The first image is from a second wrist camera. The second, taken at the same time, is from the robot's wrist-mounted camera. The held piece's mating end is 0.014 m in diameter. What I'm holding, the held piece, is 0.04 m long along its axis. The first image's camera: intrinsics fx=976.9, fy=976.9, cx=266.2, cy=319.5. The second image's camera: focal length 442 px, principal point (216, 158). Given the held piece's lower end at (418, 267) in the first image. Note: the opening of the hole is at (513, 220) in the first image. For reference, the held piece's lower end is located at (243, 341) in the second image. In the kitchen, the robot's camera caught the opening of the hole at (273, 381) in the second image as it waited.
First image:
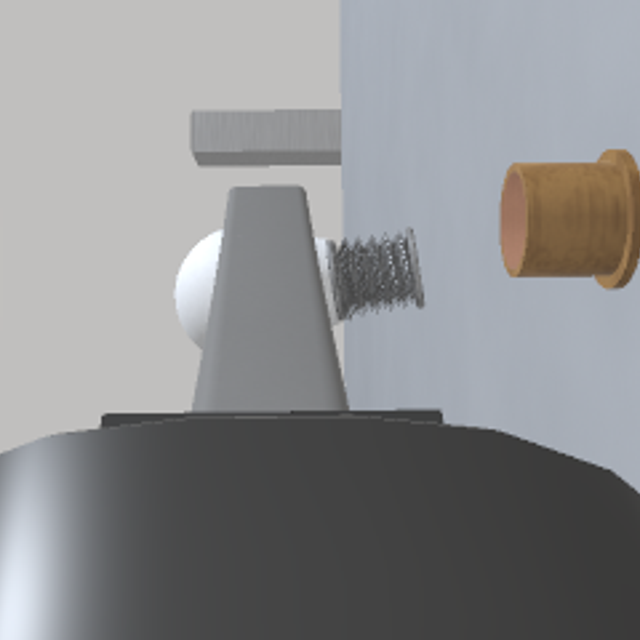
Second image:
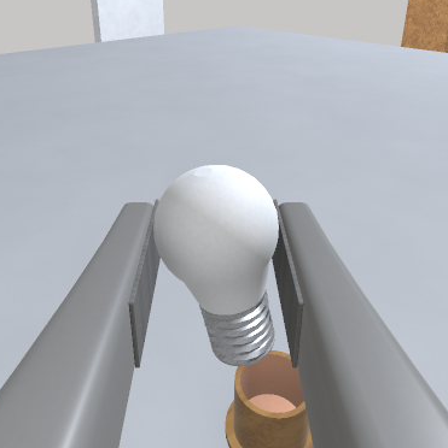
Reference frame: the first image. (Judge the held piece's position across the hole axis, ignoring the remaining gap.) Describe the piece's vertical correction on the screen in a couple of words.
Move it up
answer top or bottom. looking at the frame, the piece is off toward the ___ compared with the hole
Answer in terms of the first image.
bottom
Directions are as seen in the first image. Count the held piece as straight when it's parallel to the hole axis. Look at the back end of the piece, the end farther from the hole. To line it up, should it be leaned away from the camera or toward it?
Toward it
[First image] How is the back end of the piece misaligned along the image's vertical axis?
Tilted down
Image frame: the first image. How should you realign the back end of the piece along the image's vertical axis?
Tilt it up
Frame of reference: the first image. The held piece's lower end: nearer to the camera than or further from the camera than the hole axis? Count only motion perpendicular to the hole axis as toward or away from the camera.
further
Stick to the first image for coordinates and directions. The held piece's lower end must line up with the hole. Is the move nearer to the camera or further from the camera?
nearer
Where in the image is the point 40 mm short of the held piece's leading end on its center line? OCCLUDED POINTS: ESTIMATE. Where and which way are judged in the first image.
(180, 306)
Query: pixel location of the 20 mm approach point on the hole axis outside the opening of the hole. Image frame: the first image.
(387, 222)
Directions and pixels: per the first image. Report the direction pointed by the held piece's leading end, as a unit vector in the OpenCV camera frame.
[0.98, -0.16, -0.14]
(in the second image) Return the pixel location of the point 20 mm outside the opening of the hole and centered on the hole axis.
(278, 314)
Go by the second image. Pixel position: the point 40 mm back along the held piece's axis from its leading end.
(203, 174)
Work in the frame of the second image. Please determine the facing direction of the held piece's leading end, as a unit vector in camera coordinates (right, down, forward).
[0.20, 0.90, 0.39]
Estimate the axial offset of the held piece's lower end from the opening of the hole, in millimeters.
14.6 mm
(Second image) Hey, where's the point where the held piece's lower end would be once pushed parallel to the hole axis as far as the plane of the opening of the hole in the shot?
(241, 389)
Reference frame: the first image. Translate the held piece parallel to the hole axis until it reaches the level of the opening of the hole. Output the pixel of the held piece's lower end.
(508, 265)
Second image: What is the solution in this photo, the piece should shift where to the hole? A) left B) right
B
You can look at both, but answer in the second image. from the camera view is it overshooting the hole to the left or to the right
to the left
